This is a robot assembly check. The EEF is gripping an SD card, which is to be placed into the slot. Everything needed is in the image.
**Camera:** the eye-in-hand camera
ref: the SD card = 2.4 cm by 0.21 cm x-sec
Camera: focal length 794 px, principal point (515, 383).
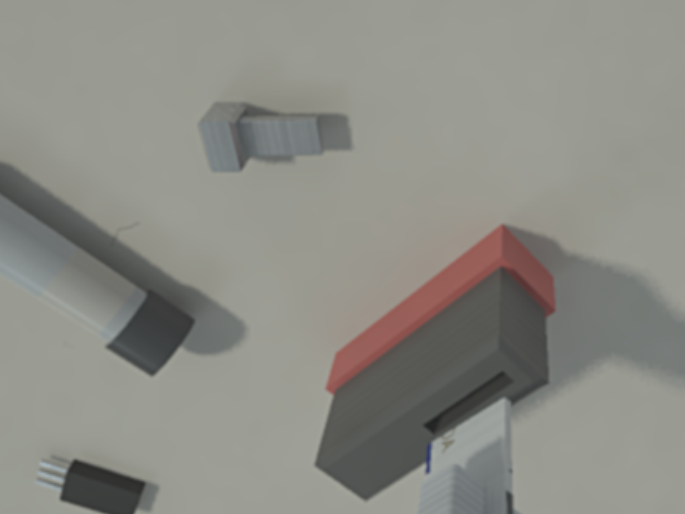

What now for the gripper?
Swing the SD card's rear end 5° closer to the camera, pivoting on its leading end. Shift the SD card 1 mm farther from the camera. Then push it straight in.
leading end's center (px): (468, 423)
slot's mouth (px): (467, 403)
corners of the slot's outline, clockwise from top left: (422, 425), (502, 370), (514, 381), (434, 434)
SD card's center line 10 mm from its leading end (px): (467, 456)
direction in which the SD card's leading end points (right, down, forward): [-0.02, -0.69, 0.72]
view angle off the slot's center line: 41°
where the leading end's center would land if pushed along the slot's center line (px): (469, 400)
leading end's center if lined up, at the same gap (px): (465, 427)
